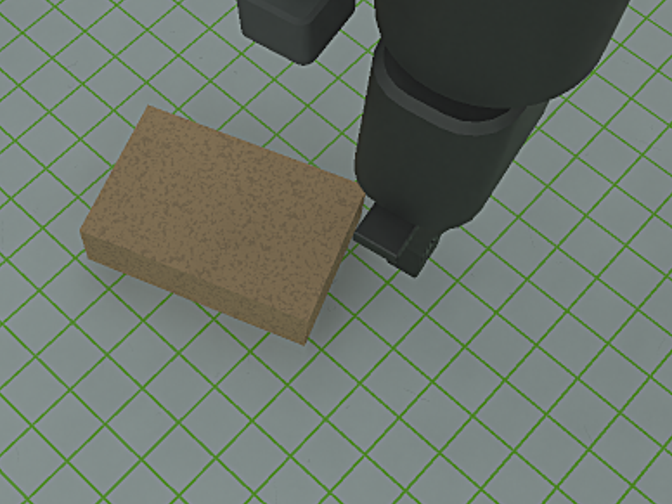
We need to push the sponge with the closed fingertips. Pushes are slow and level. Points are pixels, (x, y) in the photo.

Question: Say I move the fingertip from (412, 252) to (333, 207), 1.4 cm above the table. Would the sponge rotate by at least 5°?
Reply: Yes.
